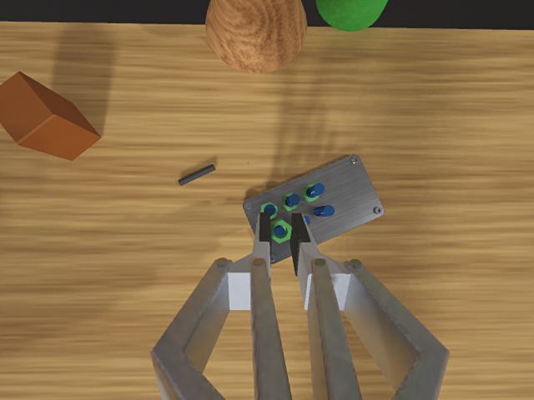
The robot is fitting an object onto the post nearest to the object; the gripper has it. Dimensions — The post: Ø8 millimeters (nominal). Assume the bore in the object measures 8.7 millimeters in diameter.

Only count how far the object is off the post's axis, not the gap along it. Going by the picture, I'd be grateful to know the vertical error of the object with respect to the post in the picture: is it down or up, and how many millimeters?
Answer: Up, 2.7 mm

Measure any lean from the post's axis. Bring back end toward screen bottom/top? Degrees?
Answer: Toward screen top, 11°

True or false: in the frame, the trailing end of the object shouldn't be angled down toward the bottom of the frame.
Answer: True

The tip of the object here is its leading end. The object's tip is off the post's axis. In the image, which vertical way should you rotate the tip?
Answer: Down
